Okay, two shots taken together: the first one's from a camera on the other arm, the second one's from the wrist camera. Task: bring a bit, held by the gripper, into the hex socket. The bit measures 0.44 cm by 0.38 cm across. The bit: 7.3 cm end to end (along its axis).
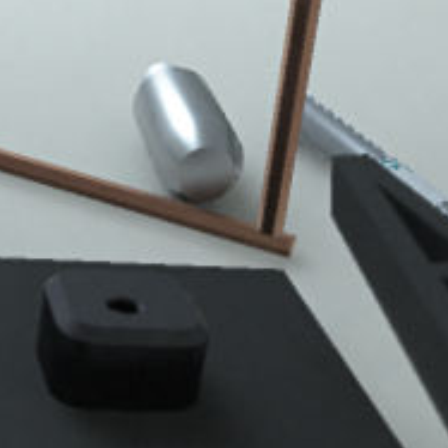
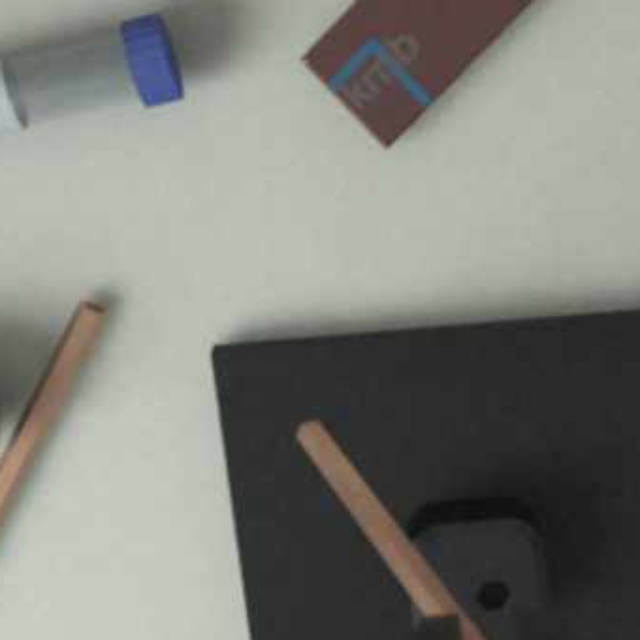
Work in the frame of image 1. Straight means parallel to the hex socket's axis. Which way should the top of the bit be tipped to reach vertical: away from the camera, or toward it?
away
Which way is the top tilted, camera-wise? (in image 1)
Toward the camera.
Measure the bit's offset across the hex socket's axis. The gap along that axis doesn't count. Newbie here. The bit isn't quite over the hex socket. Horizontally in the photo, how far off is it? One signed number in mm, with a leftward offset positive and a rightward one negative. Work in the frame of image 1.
-19.2 mm
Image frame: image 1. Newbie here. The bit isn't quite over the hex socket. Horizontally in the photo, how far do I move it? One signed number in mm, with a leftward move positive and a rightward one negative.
+19.2 mm
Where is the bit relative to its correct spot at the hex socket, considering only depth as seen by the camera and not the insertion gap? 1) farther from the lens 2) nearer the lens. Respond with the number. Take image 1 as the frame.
1
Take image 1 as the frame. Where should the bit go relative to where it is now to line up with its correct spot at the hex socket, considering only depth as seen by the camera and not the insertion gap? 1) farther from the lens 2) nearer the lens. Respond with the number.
2
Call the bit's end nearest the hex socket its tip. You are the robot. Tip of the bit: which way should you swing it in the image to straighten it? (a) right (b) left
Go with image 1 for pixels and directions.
b
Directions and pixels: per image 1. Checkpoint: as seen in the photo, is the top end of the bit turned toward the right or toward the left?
left
